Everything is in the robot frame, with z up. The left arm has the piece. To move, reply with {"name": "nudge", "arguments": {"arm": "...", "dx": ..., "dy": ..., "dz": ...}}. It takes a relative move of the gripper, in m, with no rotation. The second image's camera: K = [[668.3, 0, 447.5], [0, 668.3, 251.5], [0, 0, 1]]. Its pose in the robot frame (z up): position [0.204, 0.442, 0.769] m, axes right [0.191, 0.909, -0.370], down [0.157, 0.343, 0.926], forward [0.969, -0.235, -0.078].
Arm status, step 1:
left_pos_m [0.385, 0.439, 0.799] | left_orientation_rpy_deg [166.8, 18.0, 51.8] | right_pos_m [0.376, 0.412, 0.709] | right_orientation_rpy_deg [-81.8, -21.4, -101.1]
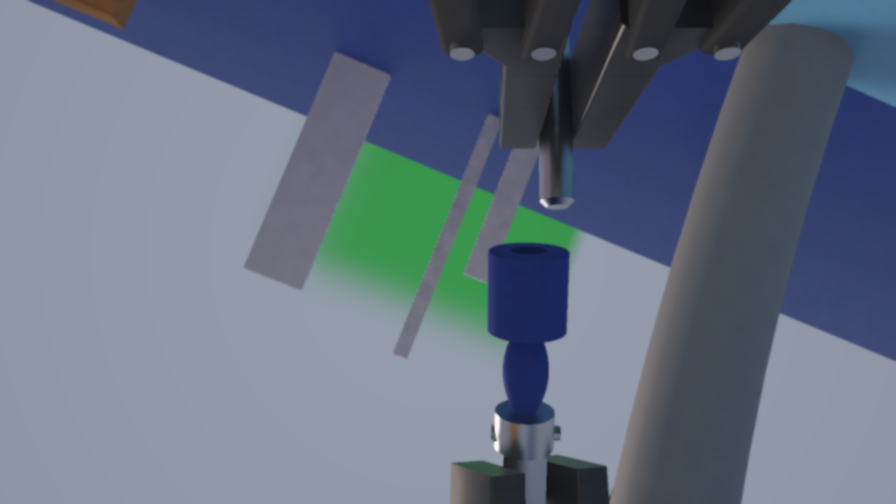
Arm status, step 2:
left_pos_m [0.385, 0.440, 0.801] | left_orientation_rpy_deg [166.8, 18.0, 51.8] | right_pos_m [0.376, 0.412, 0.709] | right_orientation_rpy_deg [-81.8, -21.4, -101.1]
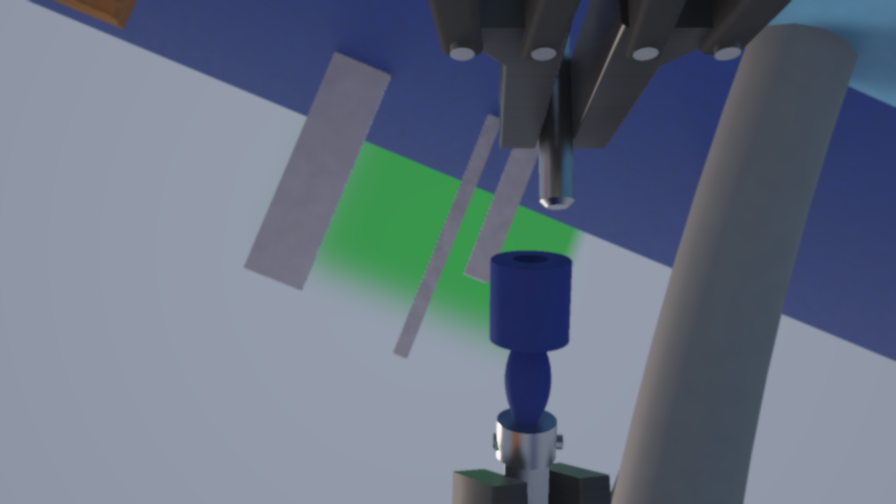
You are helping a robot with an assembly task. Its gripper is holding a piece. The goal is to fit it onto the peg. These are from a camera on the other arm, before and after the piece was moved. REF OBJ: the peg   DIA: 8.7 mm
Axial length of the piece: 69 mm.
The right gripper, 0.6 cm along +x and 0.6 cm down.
{"name": "nudge", "arguments": {"arm": "right", "dx": 0.006, "dy": 0.000, "dz": -0.006}}
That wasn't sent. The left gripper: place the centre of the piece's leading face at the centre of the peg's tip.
{"name": "nudge", "arguments": {"arm": "left", "dx": 0.006, "dy": 0.001, "dz": -0.015}}
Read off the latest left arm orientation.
[166.8, 18.0, 51.8]
